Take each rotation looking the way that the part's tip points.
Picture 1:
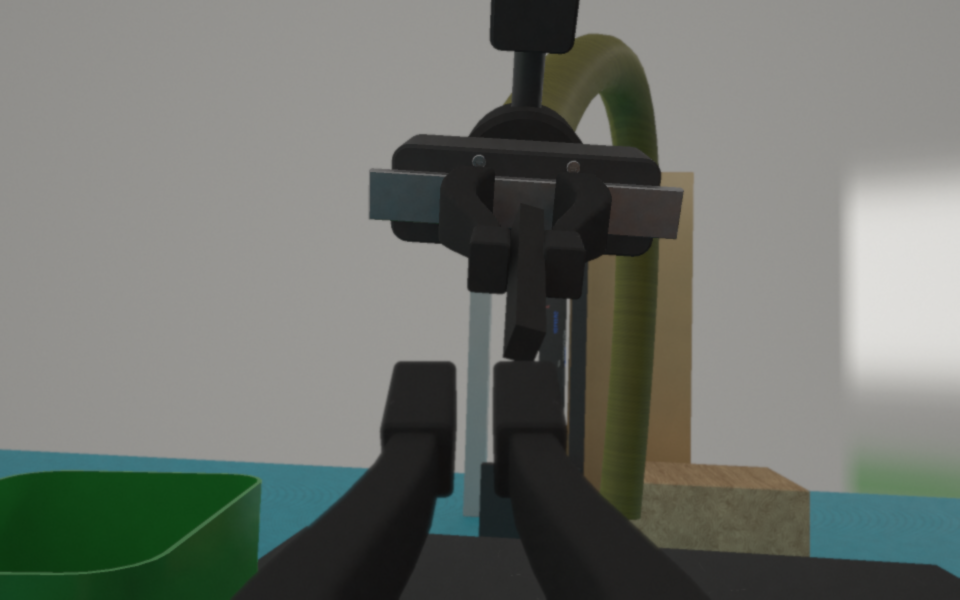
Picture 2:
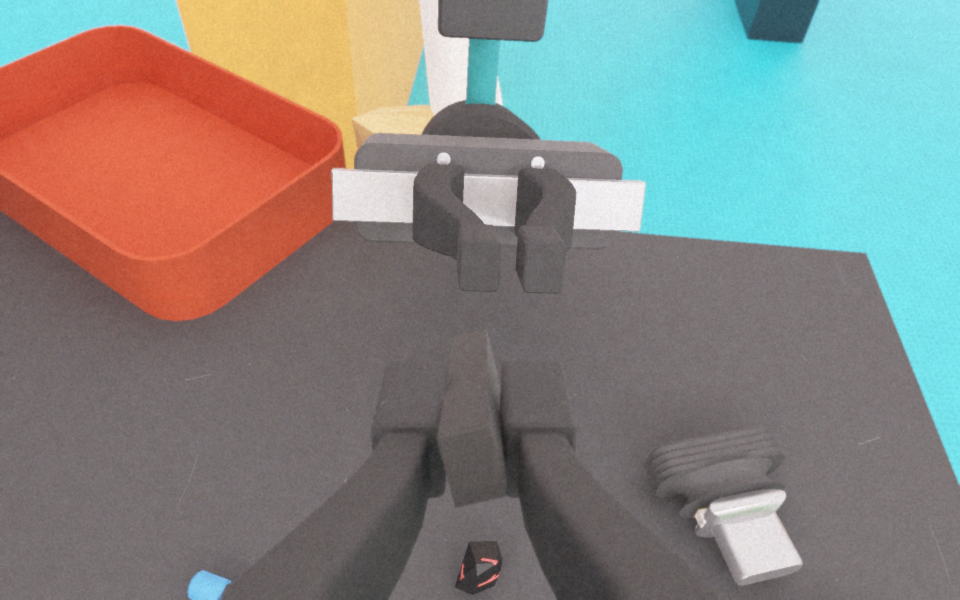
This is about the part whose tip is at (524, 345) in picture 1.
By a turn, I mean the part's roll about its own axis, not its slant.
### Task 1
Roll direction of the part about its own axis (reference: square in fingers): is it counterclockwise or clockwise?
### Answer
Counterclockwise
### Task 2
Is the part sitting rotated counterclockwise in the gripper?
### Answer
Yes
